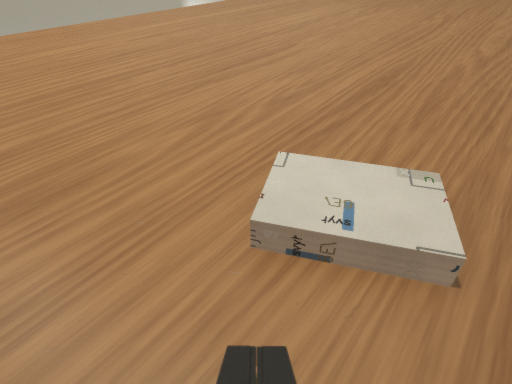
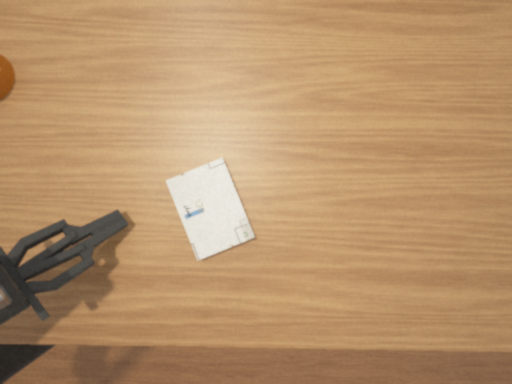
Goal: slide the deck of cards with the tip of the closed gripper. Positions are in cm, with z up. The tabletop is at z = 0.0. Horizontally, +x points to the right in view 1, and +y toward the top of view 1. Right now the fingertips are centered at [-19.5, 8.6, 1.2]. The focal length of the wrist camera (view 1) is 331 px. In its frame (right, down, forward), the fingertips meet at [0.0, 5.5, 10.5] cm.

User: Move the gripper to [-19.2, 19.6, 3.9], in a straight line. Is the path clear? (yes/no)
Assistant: yes

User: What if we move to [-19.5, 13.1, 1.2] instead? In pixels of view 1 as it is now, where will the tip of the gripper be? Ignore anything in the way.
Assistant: [256, 257]

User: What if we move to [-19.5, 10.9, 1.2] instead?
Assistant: [256, 302]

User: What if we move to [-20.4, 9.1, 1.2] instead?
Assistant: [230, 348]

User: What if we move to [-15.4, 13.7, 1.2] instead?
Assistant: [349, 247]

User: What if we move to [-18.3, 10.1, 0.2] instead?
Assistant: [288, 336]
